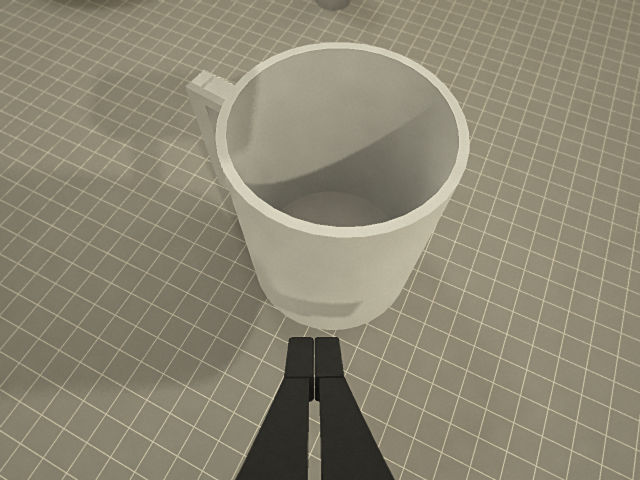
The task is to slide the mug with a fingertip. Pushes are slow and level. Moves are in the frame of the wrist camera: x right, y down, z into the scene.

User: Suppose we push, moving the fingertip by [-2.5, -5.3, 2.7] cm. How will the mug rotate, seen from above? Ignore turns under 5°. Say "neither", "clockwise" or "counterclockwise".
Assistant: clockwise
